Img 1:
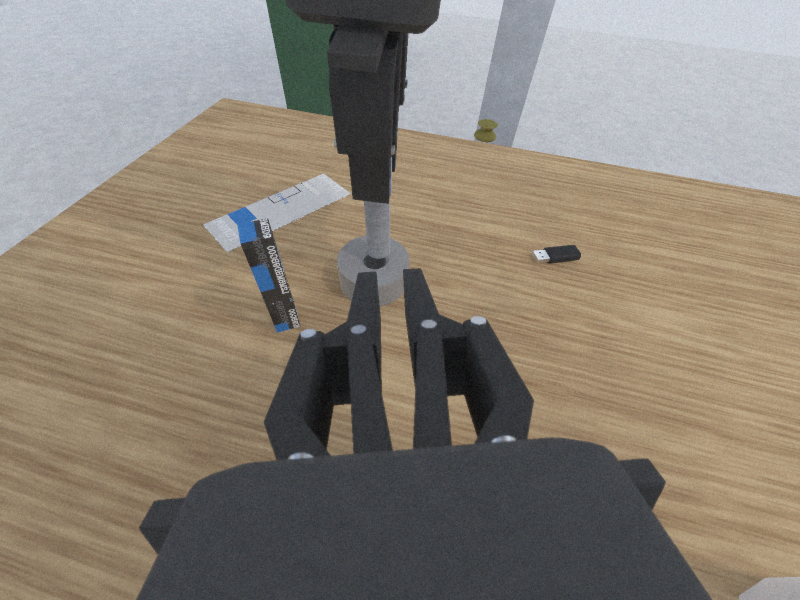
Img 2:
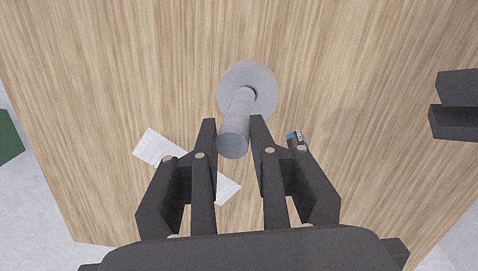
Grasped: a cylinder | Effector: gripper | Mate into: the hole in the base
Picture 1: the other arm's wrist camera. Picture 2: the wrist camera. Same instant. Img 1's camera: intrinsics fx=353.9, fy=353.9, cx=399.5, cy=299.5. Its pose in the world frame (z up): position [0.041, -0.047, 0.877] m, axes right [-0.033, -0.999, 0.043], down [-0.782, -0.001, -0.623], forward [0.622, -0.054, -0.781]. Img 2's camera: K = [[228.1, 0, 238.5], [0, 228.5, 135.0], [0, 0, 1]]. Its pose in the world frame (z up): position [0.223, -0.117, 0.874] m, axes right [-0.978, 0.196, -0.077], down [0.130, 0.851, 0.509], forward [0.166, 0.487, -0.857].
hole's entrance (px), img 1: [374, 259]
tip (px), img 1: [378, 250]
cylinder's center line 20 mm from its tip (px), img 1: [377, 230]
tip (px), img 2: [244, 96]
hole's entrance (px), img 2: [247, 96]
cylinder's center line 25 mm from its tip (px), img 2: [241, 108]
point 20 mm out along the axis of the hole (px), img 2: [246, 104]
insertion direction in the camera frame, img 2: [0.08, -0.51, 0.86]
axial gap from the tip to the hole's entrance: 8.2 mm
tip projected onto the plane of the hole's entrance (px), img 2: [245, 93]
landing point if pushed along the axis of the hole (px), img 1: [378, 258]
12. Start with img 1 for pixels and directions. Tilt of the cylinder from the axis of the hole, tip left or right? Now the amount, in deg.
1.6 deg right
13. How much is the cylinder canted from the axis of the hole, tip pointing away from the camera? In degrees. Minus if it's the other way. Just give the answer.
-3.6
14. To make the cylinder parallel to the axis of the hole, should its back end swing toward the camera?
yes
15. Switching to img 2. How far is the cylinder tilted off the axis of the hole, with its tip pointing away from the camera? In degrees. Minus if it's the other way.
-2.7
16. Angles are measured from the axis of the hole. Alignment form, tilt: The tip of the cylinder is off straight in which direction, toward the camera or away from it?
The tip is off straight by 2.7° toward the camera.
